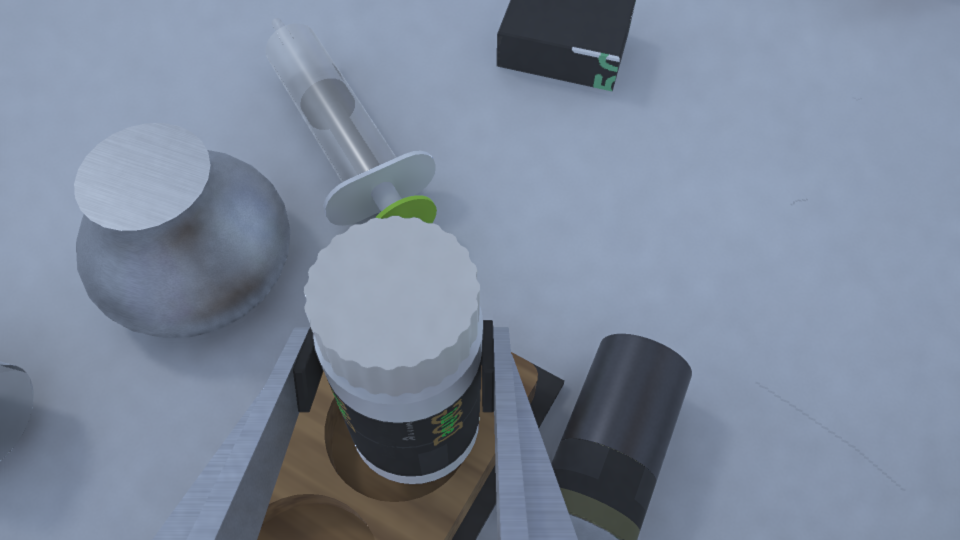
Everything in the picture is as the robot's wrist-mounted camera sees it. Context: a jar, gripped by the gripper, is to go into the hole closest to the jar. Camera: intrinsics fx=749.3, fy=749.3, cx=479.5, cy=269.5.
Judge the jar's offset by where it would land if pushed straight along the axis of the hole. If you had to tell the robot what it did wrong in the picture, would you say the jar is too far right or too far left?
I'd say it's too far right.
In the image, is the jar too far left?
No
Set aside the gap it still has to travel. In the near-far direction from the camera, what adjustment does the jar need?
Move it farther from the camera.
